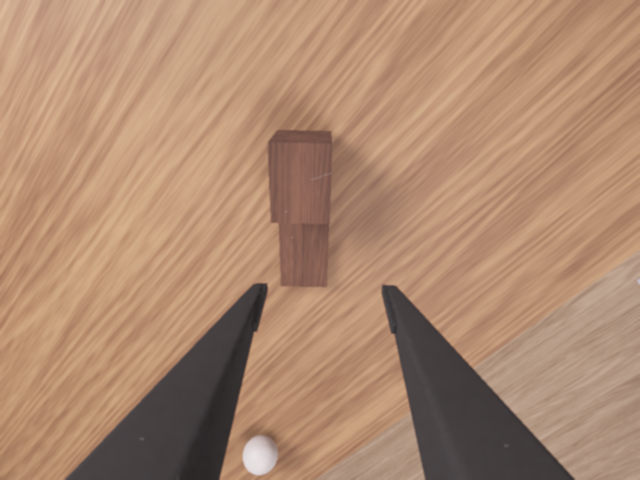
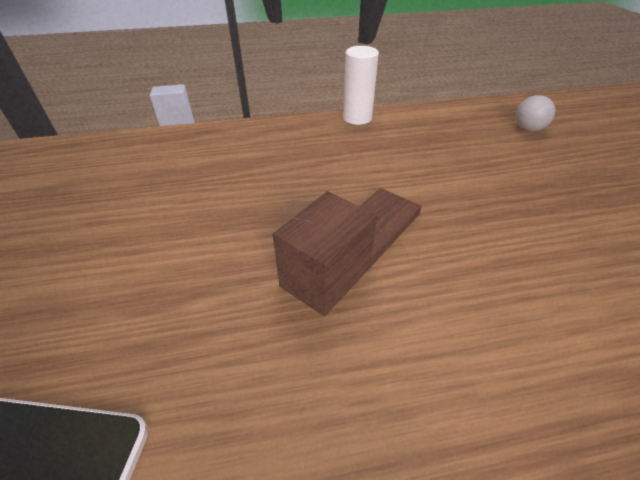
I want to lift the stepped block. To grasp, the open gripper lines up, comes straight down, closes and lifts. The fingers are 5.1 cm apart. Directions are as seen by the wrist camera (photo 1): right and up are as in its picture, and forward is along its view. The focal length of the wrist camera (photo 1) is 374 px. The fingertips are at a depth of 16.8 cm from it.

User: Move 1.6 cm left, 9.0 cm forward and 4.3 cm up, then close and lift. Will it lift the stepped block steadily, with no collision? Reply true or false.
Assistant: false

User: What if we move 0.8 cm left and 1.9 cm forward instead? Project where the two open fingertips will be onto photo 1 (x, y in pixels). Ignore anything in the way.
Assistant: [258, 282] and [360, 283]

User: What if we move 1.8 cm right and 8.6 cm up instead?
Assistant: [308, 94] and [422, 95]

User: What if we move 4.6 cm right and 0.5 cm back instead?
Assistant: [371, 288] and [489, 289]

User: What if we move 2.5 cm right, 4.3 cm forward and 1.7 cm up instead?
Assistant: [322, 247] and [412, 248]

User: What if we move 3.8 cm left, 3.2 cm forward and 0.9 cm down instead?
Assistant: [206, 296] and [301, 297]

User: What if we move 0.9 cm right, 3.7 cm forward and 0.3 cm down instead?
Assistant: [293, 284] and [386, 285]

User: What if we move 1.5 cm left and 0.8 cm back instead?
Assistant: [229, 289] and [348, 290]

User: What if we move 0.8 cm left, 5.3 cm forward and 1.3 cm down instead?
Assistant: [267, 296] and [353, 297]
